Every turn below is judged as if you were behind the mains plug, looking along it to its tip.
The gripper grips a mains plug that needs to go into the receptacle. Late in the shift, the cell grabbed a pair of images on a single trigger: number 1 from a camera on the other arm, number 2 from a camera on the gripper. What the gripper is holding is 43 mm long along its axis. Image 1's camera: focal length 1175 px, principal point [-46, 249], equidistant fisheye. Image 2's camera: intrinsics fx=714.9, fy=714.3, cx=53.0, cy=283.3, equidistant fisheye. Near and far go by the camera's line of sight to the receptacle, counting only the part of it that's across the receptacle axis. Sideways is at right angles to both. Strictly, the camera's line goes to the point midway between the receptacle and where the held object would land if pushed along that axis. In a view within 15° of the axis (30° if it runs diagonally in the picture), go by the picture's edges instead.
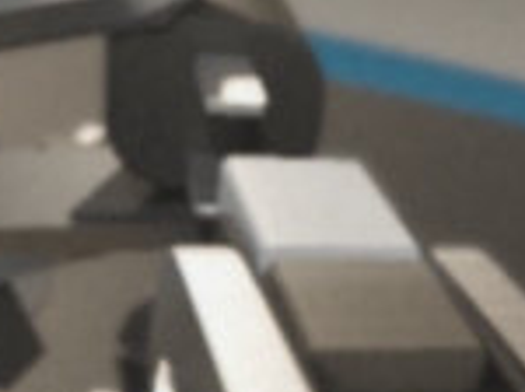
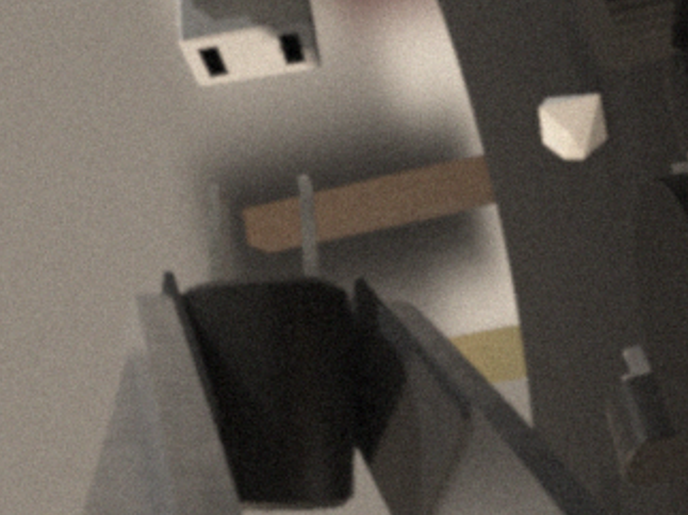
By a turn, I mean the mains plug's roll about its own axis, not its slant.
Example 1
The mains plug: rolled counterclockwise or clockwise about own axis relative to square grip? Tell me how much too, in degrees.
26.6 degrees counterclockwise
